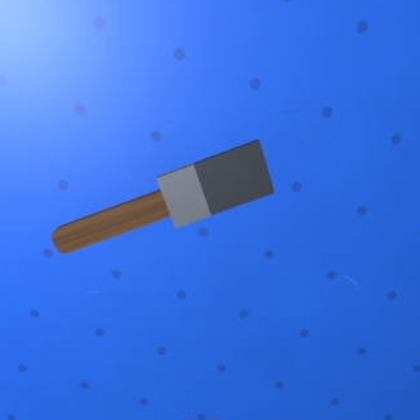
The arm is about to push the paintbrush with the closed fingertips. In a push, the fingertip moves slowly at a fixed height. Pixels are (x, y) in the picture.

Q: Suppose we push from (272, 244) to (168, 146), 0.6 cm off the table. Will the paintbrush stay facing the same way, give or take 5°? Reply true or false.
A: false
